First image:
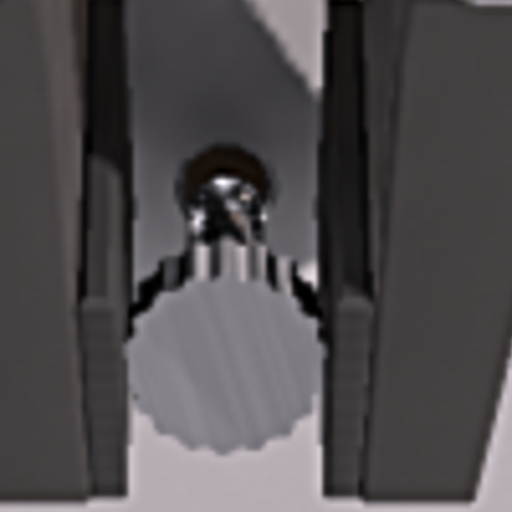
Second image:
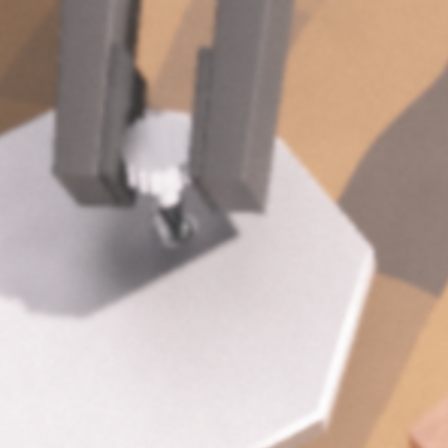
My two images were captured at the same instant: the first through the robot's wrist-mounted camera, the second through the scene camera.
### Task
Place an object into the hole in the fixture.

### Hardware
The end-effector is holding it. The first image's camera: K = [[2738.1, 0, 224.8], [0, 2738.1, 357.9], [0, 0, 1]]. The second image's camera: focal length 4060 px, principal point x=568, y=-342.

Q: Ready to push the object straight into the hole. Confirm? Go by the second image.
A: Not yet. Shift the object 0.5 mm right and 1.4 mm away from the camera. Then slide it straight in.
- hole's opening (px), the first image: x=226, y=188
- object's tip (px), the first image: x=225, y=211
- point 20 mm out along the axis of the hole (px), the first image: x=226, y=335
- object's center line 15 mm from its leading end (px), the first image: x=225, y=319
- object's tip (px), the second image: x=172, y=234
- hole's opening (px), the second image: x=174, y=227
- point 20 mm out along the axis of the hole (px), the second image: x=160, y=140
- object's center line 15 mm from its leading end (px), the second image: x=162, y=169
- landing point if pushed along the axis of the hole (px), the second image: x=172, y=235
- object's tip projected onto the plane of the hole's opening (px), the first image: x=225, y=210
